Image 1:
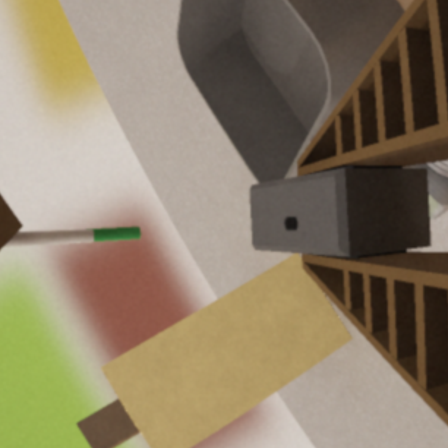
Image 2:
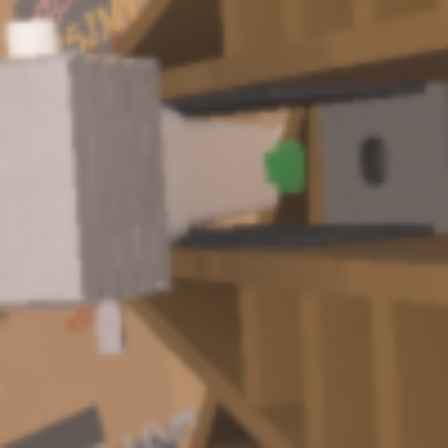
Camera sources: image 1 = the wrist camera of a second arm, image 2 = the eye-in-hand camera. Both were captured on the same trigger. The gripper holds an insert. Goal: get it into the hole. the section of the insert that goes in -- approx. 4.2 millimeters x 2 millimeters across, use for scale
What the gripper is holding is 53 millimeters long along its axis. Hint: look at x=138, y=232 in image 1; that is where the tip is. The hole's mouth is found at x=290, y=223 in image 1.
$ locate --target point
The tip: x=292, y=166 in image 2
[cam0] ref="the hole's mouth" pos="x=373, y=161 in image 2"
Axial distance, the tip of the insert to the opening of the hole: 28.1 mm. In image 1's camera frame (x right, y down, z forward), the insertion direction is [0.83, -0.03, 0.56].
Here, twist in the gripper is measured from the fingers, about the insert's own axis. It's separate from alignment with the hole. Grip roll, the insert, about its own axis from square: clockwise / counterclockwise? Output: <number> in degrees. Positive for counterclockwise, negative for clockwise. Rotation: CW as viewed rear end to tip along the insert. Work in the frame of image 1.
0

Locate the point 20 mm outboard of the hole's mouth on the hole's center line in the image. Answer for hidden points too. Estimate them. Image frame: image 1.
x=185, y=230

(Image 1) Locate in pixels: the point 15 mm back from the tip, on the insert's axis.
x=45, y=237

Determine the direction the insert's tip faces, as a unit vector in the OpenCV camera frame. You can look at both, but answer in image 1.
[0.83, -0.03, 0.56]

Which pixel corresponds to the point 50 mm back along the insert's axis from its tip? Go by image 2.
x=17, y=183

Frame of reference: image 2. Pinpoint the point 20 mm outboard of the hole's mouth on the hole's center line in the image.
x=319, y=165

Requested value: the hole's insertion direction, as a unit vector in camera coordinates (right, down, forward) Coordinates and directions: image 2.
[0.34, -0.02, 0.94]

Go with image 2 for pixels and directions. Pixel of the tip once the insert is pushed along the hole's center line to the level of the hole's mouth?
x=373, y=161

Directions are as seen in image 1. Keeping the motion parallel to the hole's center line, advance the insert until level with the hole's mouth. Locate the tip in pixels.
x=290, y=223
